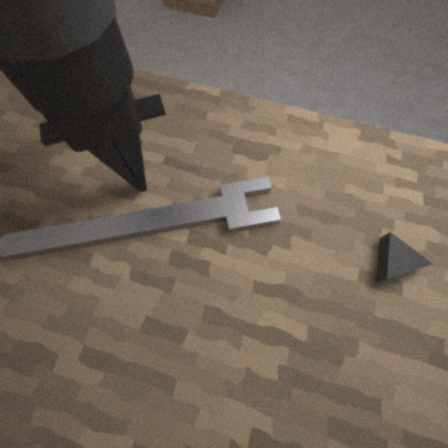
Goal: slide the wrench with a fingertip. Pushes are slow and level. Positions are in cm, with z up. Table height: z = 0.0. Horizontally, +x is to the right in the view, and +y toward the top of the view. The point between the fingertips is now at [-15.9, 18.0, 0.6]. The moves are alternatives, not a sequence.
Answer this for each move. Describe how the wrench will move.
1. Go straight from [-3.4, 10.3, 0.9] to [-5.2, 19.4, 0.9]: It slides, and turns counterclockwise by about 25° (seen from above).
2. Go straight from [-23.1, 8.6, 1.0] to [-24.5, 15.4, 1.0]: It slides, and turns clockwise by about 20° (seen from above).
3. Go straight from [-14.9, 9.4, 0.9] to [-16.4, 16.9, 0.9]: It slides, and turns clockwise by about 25° (seen from above).
